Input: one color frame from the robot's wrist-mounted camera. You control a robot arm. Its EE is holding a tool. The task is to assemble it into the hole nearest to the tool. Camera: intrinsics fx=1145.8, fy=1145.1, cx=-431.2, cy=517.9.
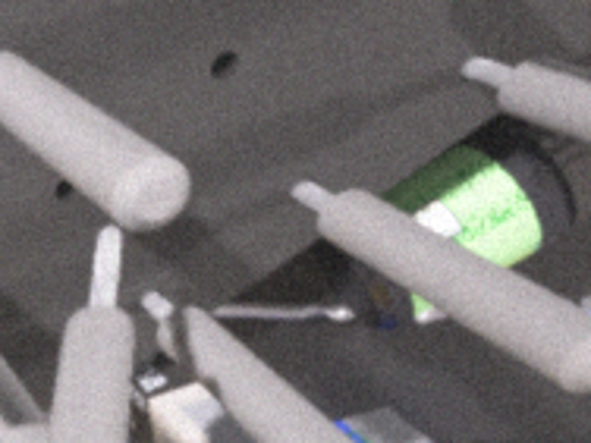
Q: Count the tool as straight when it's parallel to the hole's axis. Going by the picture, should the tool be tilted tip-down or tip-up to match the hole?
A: tip-down
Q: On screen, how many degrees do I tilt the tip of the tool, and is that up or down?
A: 5°, down
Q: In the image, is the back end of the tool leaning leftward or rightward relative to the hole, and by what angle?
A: Leftward, 23°
